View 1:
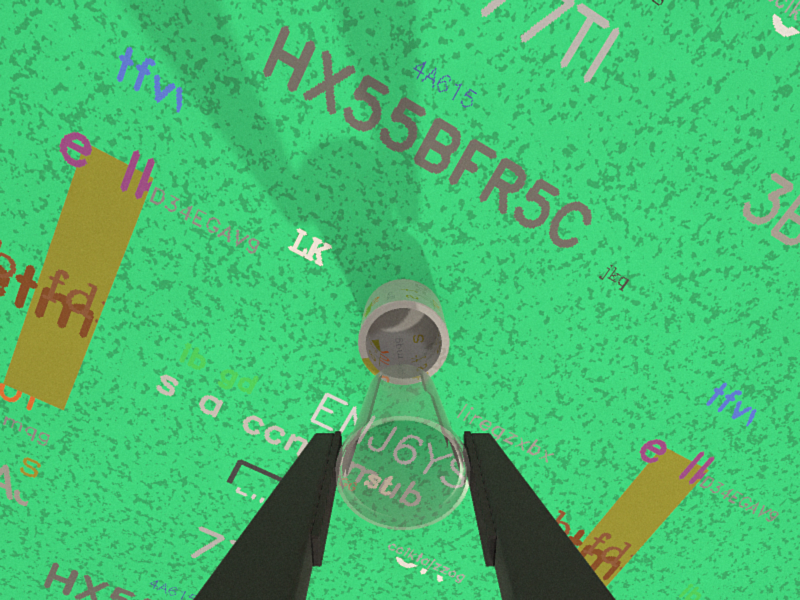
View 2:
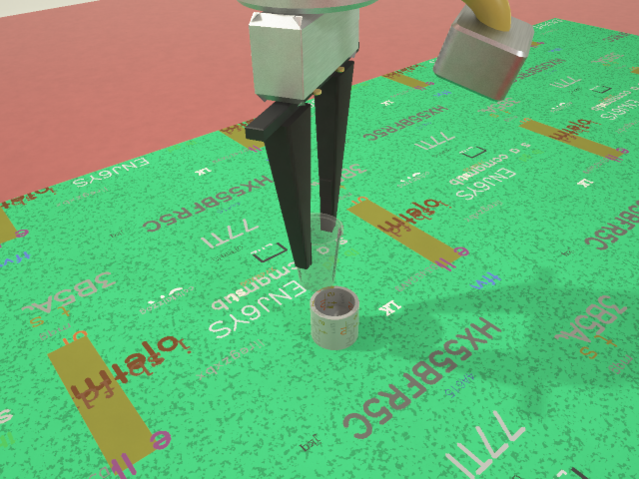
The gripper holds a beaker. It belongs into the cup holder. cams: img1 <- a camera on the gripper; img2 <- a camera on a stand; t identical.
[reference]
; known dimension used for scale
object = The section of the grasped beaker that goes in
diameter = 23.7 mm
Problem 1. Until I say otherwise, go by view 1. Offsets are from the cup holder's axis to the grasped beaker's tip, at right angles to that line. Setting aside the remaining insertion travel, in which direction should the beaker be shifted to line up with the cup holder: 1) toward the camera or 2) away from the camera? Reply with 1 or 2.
1
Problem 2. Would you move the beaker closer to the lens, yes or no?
Yes
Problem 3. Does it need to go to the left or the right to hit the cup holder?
right
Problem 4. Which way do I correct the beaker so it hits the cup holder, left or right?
right
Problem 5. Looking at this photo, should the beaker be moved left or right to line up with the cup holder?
It should be moved right.
